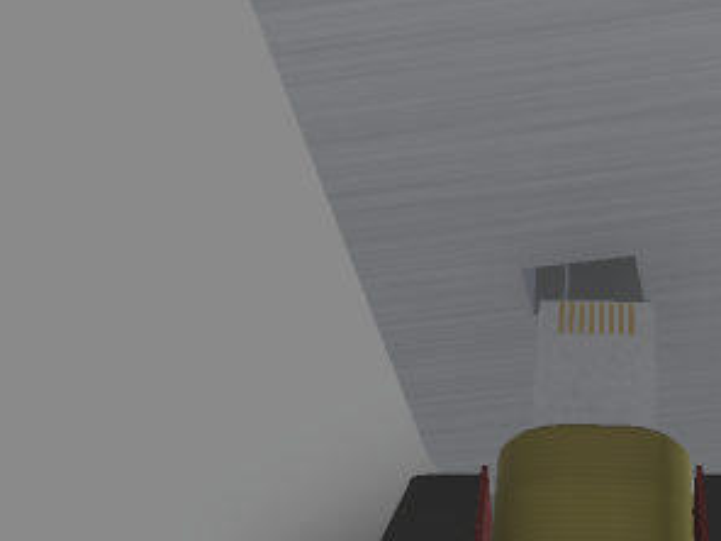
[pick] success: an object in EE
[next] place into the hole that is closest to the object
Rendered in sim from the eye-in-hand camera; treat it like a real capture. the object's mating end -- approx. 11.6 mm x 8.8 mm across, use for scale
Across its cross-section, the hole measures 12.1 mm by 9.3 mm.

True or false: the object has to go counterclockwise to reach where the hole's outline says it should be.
True.
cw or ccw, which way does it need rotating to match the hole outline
ccw
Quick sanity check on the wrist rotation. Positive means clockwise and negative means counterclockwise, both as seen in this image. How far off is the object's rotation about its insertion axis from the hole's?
9°
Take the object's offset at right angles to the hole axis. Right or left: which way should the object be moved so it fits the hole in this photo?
left
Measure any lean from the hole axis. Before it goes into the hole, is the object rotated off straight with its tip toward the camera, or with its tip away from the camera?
It's rotated with its tip toward the camera.
